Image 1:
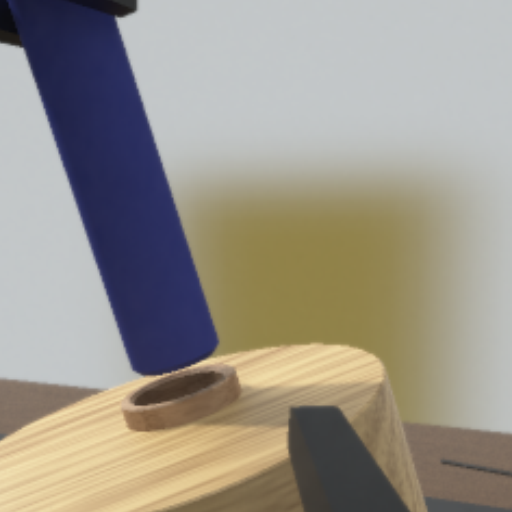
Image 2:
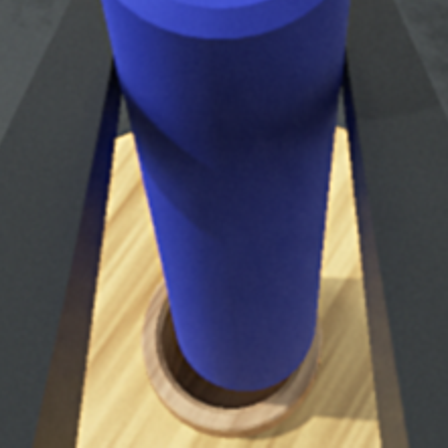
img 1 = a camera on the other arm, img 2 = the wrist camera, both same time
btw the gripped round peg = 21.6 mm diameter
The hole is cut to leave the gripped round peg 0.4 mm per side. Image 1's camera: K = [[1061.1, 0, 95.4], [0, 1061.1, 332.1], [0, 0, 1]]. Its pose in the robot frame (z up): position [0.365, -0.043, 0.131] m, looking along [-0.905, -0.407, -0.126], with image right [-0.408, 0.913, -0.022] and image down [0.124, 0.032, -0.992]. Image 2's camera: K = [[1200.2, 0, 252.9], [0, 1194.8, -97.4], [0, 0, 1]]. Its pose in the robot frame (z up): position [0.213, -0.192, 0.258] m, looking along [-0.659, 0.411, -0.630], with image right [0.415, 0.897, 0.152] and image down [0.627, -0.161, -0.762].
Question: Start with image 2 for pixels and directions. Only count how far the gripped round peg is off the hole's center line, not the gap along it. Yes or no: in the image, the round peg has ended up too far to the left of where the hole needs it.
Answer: No
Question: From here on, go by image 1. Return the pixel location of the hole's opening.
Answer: [177, 385]
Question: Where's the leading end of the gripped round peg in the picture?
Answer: [177, 361]
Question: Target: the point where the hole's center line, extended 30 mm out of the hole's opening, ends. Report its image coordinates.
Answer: [137, 266]
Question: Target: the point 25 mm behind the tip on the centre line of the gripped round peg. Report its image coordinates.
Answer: [144, 261]
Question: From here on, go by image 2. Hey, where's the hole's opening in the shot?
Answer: [231, 333]
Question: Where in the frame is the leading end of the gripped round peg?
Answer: [245, 320]
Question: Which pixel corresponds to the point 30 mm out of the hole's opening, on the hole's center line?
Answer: [225, 271]
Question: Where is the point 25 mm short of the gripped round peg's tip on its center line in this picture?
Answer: [242, 266]
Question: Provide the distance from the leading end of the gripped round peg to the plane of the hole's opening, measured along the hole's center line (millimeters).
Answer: 6
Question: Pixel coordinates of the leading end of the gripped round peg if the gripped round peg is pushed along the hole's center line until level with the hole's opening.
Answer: [246, 331]
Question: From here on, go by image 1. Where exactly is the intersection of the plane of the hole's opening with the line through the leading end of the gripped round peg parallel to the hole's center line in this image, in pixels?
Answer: [185, 384]
